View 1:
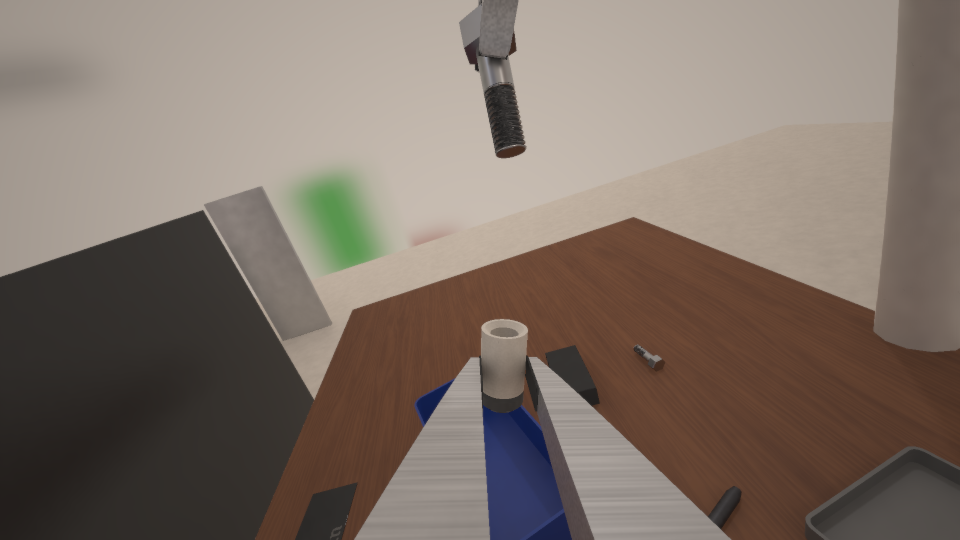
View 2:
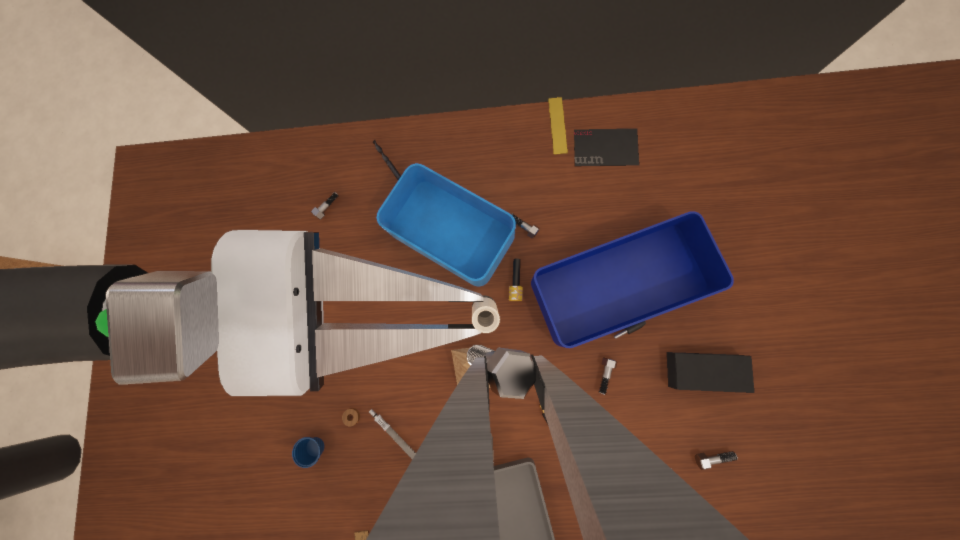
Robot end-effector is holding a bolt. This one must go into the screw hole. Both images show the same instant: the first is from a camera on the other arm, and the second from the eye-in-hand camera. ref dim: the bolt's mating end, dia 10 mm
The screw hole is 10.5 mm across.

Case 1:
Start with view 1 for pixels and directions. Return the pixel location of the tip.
(511, 152)
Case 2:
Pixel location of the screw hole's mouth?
(504, 328)
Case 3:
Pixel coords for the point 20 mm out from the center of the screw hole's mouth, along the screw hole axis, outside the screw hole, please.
(507, 276)
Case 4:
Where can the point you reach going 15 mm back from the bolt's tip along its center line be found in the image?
(501, 105)
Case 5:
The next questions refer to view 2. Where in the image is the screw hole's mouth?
(485, 319)
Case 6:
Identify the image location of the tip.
(476, 355)
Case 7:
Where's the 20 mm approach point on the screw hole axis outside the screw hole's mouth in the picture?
(487, 329)
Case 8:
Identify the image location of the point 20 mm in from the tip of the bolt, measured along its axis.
(493, 363)
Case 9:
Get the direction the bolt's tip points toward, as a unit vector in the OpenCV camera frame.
[-0.33, 0.05, 0.94]
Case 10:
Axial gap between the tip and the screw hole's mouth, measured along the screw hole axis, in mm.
61.8 mm
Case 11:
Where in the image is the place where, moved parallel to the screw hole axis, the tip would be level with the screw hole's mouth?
(475, 317)
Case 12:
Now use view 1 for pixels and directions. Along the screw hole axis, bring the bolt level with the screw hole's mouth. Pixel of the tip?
(502, 336)
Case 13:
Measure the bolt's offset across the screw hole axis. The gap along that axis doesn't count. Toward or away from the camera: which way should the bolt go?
Away from the camera
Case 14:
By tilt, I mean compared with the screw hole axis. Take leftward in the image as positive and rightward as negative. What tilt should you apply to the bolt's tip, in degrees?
13°
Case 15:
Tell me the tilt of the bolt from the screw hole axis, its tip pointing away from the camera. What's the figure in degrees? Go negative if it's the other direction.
-17
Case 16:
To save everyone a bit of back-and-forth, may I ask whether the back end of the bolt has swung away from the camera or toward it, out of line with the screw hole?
Away
